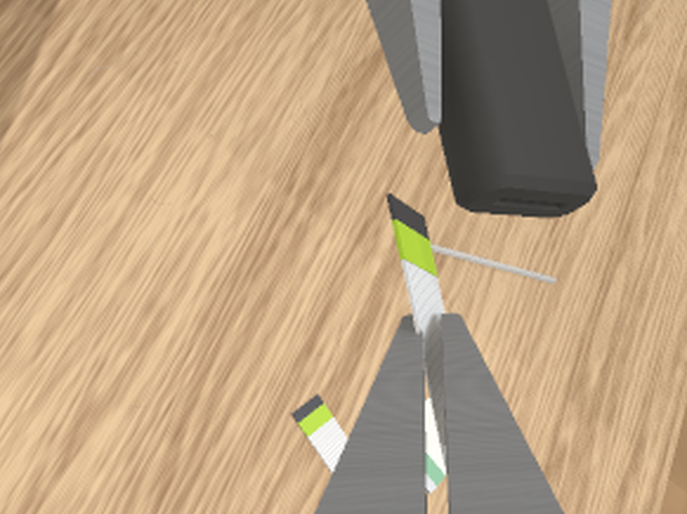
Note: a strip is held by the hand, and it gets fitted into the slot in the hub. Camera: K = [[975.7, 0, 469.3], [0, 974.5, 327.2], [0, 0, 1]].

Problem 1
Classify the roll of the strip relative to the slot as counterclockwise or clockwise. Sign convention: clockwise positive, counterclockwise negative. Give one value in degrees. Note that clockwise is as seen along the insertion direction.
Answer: 32
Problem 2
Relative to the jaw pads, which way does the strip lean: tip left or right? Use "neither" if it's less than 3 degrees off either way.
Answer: Left
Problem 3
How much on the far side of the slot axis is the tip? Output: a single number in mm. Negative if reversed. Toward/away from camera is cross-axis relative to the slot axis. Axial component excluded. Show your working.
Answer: Tip at (406, 206), slot at (531, 204)
Gap along the axis ≈ 0.5 mm
Pushed straight in, it lands at (405, 203)
Its miss has a component of 30.2 px to the near side
Scale that way ≈ 2.26 px/mm
Offset = 30.2 / 2.26 = 13.4 mm
So: -13.4
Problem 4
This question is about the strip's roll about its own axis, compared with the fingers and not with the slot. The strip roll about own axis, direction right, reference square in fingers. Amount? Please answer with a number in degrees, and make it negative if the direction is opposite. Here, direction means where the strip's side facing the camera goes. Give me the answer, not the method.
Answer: -22
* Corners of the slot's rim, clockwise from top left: (494, 204), (502, 199), (566, 204), (558, 209)
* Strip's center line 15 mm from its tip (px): (426, 301)
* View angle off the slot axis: 70 degrees
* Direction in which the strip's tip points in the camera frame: [-0.21, -0.95, 0.23]
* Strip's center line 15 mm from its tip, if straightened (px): (426, 301)
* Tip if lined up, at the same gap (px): (531, 207)
